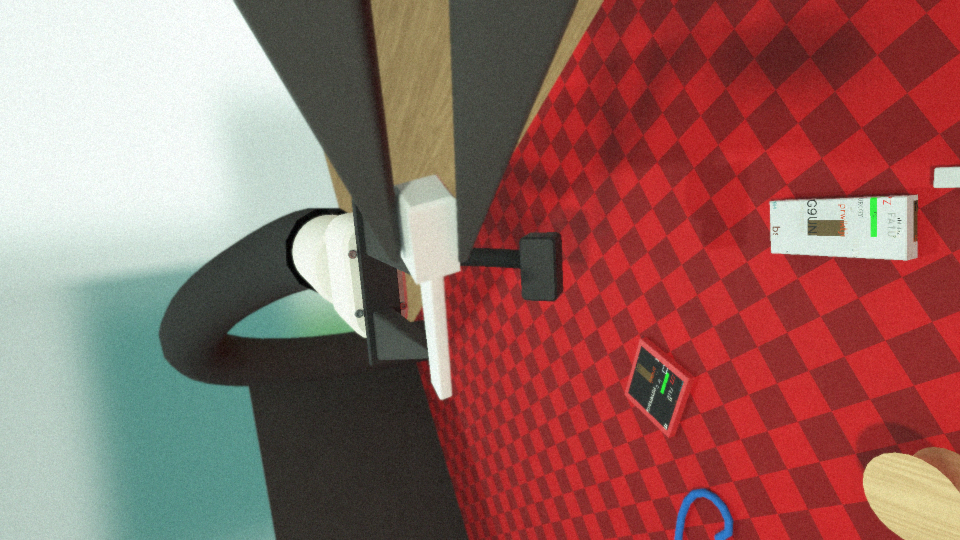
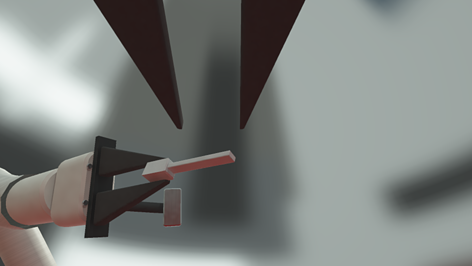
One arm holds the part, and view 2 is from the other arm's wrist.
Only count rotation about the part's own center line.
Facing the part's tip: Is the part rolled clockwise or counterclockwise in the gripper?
clockwise

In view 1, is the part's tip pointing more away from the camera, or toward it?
away
